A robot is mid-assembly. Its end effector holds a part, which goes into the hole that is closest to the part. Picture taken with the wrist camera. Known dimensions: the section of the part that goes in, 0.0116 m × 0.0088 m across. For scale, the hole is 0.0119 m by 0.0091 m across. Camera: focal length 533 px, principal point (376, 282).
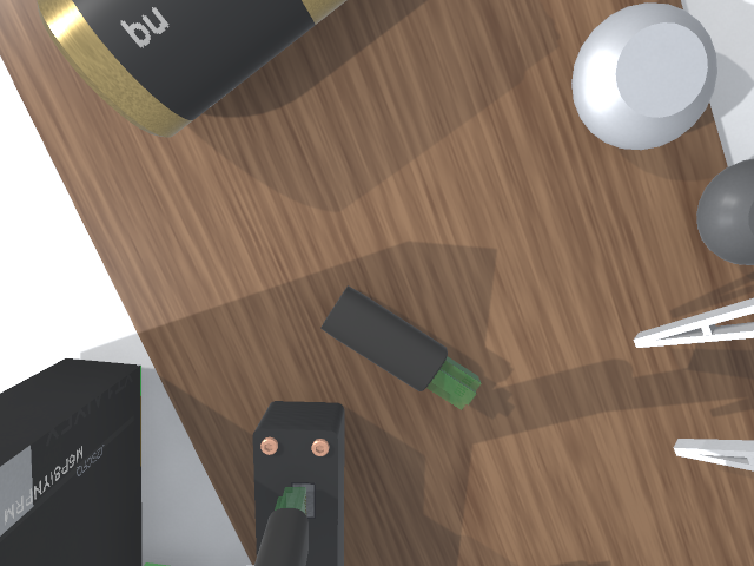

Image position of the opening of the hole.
(303, 500)

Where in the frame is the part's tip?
(296, 503)

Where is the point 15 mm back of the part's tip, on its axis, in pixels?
(289, 533)

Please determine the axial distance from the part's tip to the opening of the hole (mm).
3 mm

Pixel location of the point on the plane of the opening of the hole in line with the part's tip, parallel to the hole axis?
(298, 496)

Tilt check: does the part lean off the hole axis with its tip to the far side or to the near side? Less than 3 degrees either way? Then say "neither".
neither

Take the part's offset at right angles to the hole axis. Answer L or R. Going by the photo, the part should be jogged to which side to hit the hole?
R

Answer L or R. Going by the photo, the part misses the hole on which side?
L

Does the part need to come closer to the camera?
No.

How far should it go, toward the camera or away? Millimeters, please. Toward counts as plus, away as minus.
-1 mm

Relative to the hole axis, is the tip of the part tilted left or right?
Left

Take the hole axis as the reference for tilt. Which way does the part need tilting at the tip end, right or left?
Right
